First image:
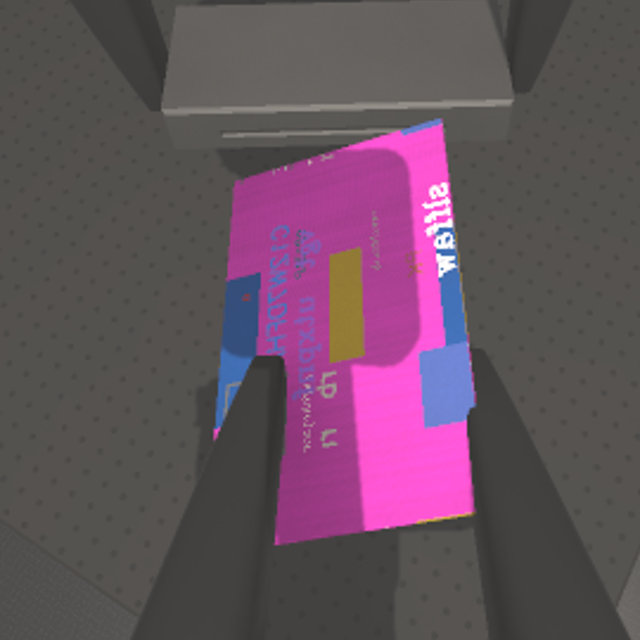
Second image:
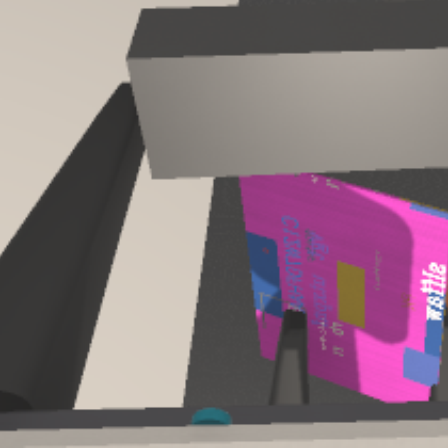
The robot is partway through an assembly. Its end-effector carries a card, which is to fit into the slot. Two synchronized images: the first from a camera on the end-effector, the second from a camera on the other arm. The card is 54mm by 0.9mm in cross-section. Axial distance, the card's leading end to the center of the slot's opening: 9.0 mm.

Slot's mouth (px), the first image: (333, 131)
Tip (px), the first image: (334, 151)
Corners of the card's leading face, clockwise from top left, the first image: (239, 179), (435, 119), (436, 121), (241, 181)
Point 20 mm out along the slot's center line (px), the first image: (334, 198)
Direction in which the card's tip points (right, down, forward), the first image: [-0.04, -0.80, 0.59]
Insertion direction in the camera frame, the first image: [-0.03, -0.83, 0.56]
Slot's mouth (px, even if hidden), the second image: (338, 143)
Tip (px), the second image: (340, 181)
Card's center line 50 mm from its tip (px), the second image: (343, 311)
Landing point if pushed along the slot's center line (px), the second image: (339, 155)
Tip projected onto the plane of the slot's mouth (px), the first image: (334, 122)
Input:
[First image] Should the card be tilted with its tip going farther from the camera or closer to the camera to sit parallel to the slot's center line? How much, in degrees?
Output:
Closer, 2.4°
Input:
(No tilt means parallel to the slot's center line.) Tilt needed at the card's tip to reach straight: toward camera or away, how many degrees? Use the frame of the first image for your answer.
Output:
Toward, 2.4°
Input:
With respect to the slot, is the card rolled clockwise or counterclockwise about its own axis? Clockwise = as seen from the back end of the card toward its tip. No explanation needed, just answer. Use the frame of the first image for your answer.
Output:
Counterclockwise
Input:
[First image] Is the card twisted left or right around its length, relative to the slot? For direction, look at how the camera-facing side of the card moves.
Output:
Left
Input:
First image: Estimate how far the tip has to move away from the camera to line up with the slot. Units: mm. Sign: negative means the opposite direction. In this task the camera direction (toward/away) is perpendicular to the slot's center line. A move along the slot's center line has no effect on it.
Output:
+3.6
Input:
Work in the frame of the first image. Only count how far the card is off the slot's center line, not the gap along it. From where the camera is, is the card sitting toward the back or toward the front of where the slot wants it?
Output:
front
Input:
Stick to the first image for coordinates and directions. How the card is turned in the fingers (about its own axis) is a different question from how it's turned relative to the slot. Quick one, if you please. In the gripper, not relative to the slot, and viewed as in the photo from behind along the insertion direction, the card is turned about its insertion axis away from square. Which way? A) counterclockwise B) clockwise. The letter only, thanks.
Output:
A
